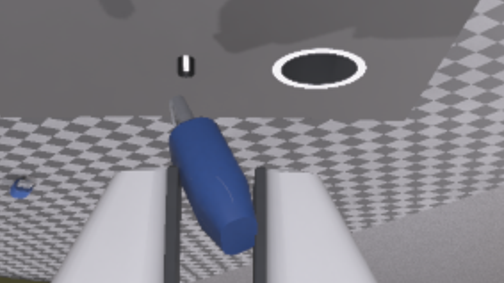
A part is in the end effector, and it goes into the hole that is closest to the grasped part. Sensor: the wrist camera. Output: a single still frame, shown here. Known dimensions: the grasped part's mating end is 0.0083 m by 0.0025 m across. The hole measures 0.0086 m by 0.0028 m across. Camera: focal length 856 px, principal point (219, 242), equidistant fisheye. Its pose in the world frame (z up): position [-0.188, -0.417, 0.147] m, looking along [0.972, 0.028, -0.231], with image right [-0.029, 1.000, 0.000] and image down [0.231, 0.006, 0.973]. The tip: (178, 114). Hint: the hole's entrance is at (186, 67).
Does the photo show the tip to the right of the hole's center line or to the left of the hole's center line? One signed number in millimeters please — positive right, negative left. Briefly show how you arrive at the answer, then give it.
Tip at (178, 114), hole at (186, 67)
Gap along the axis ≈ 10.5 mm
Pushed straight in, it lands at (179, 53)
Its miss has a component of 6.4 px left
Scale that way ≈ 6.21 px/mm
Offset = 6.4 / 6.21 = 1.0 mm
Final answer: -1.0
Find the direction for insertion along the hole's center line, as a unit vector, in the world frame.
[0.00, 0.00, -1.00]
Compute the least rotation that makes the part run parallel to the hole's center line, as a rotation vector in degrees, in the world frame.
[20, 25, 0]
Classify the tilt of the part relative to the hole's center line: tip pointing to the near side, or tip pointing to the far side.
Far side
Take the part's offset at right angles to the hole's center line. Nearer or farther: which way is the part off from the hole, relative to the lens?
Nearer
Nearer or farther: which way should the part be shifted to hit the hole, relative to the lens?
Farther
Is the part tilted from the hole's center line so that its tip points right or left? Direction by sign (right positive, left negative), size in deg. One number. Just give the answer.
-19
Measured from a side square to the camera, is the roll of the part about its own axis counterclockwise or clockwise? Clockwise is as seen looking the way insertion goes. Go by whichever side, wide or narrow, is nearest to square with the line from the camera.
Clockwise
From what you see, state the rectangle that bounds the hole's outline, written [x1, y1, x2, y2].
[177, 55, 194, 77]
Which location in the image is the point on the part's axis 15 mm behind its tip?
(212, 181)
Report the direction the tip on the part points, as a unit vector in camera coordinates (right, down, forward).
[-0.35, -0.73, 0.58]
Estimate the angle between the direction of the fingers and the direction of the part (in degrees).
33°
